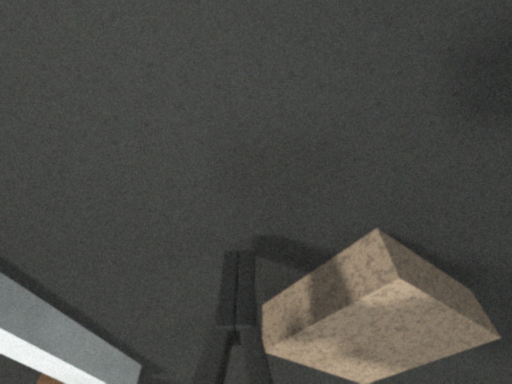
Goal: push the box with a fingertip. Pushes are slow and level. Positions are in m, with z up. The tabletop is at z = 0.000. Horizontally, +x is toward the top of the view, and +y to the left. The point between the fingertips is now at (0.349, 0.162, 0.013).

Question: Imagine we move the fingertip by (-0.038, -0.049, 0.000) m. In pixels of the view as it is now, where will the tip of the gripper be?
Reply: (339, 307)

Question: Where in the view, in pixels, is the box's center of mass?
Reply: (369, 319)

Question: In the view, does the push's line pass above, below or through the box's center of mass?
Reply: Through it

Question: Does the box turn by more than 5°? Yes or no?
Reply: No

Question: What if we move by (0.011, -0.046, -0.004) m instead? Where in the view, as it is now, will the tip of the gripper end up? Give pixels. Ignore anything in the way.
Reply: (350, 236)

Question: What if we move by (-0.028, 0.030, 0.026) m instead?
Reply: (168, 352)
